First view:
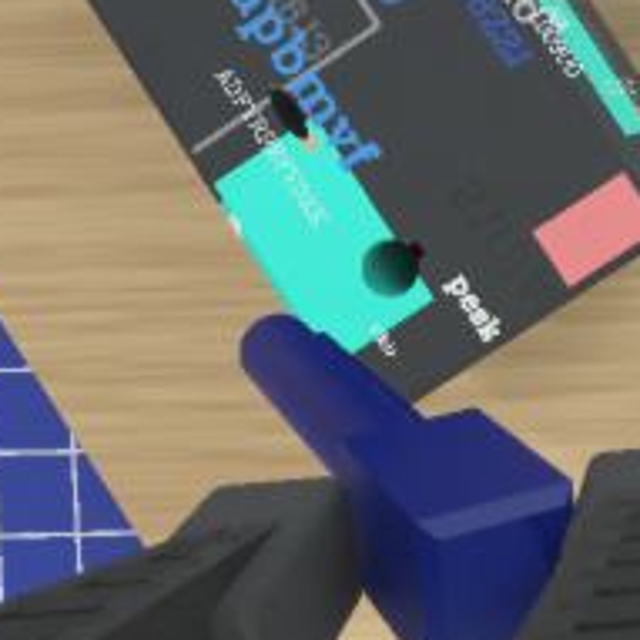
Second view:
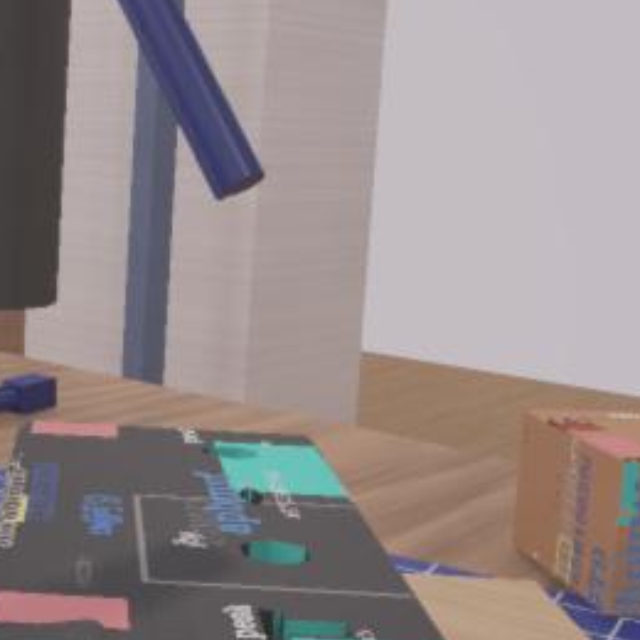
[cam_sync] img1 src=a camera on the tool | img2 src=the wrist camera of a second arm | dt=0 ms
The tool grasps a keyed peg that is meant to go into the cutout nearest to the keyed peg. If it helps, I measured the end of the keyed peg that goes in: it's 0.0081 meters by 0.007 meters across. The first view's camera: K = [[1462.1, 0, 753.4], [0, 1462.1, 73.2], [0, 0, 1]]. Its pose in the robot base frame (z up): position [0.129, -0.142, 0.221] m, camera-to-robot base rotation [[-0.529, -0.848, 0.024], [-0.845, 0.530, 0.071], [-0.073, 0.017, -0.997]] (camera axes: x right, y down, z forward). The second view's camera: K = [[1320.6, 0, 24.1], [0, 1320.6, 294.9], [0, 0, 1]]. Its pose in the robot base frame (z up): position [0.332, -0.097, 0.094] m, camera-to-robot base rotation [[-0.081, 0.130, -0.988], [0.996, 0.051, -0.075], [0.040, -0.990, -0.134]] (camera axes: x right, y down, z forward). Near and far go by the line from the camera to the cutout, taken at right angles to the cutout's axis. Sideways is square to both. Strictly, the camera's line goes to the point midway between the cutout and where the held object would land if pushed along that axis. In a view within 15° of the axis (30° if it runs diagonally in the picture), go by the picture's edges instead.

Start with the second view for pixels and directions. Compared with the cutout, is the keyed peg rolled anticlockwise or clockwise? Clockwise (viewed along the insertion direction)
clockwise
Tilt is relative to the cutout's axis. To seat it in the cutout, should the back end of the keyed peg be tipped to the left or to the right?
right
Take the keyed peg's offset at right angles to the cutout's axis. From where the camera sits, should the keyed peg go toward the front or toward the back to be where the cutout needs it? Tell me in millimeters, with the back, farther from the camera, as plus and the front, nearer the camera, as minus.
-2.5 mm
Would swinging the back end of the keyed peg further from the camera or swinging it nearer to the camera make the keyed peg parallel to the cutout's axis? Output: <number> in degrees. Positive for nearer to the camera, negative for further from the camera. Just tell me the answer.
19.8
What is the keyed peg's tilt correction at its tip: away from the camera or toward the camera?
The tip needs 19.8° away from the camera.
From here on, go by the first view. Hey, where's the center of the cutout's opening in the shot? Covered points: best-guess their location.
(389, 268)
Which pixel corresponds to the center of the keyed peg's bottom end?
(276, 349)
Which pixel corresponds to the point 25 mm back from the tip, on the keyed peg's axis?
(344, 418)
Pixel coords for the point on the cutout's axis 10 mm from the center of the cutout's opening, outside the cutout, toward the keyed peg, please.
(362, 281)
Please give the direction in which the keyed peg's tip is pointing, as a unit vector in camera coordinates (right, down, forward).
[-0.50, -0.06, 0.86]
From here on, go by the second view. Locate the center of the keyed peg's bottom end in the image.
(243, 184)
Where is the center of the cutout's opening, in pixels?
(234, 452)
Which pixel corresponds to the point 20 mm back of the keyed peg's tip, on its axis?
(186, 71)
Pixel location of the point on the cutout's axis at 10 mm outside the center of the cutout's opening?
(238, 387)
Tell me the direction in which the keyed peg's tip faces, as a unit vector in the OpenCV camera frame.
[0.39, 0.88, -0.26]
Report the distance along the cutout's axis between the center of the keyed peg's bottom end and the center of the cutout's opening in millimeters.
40.0 mm
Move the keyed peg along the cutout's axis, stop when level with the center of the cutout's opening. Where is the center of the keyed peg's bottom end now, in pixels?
(227, 448)
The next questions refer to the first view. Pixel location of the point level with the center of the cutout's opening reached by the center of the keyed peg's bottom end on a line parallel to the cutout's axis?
(406, 282)
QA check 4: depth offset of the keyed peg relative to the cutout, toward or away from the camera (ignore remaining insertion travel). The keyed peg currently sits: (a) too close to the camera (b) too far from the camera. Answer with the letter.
a
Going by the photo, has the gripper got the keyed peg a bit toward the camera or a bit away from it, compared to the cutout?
A bit toward the camera, 1.1 mm.
